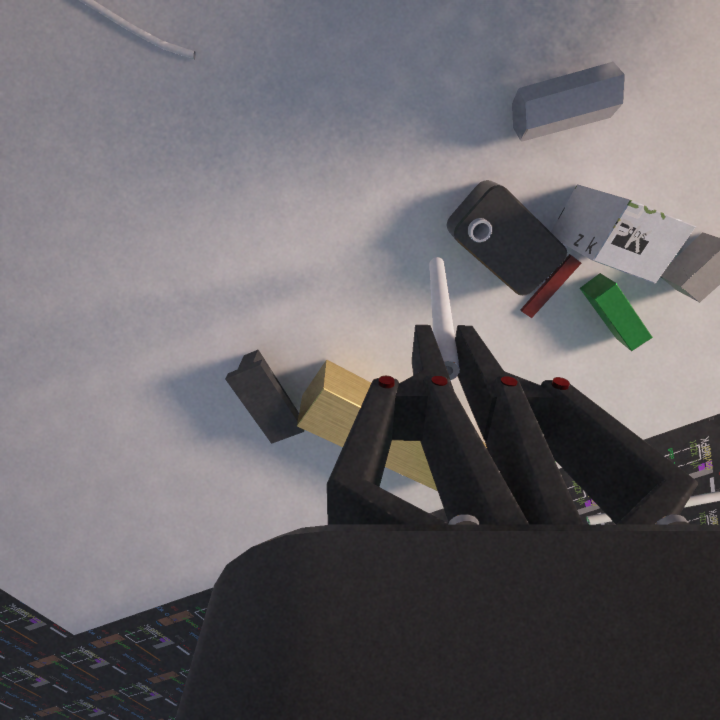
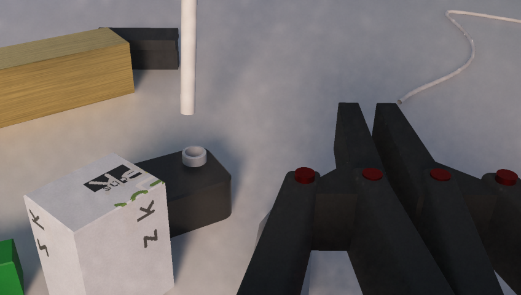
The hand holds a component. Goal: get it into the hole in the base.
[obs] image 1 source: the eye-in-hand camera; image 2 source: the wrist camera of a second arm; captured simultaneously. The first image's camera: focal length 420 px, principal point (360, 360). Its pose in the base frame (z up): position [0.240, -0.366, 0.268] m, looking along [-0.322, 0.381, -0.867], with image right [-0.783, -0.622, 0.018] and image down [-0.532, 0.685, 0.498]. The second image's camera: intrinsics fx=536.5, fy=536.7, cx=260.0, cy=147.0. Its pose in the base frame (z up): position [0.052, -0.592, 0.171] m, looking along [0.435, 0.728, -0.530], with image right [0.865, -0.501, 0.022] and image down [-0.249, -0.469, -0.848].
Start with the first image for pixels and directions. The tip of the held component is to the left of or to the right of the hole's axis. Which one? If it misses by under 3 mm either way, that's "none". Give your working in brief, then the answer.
Tip at (436, 264), hole at (481, 231)
Gap along the axis ≈ 7.1 mm
Pushed straight in, it lands at (434, 260)
Its miss has a component of 43.2 px left
Scale that way ≈ 1.66 px/mm
Offset = 43.2 / 1.66 = 26.0 mm
=> left

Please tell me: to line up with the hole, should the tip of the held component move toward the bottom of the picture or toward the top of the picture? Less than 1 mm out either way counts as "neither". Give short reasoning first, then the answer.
Tip at (436, 264), hole at (481, 231)
Gap along the axis ≈ 7.1 mm
Pushed straight in, it lands at (434, 260)
Its miss has a component of 29.2 px toward the bottom of the picture
Scale that way ≈ 1.68 px/mm
Offset = 29.2 / 1.68 = 17.4 mm
=> up

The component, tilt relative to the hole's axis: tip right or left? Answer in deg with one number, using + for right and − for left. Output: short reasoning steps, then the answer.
Tip at (436, 264)
50 mm back along its center line: (439, 294)
If it were straight, that would be at (454, 294)
The difference has a component of 14.5 px left
At about 2.02 px/mm, that's 14.5 / 2.02 = 7.2 mm
Its tail end leans asin(7.2 / 50) = 8° that way, so its tip points right
=> 8

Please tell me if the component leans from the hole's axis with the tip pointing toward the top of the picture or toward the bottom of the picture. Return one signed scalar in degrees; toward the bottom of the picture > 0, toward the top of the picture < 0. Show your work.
Tip at (436, 264)
50 mm back along its center line: (439, 294)
If it were straight, that would be at (454, 294)
The difference has a component of 0.5 px toward the bottom of the picture
At about 1.93 px/mm, that's 0.5 / 1.93 = 0.3 mm
Its tail end leans asin(0.3 / 50) = 0° that way
=> 0
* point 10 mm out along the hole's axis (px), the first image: (485, 235)
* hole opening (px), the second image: (194, 151)
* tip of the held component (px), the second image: (187, 112)
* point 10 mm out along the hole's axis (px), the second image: (193, 135)
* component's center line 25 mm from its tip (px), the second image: (188, 70)
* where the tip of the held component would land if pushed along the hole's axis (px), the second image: (188, 123)

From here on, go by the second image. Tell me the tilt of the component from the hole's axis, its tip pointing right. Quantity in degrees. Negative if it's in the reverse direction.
-4
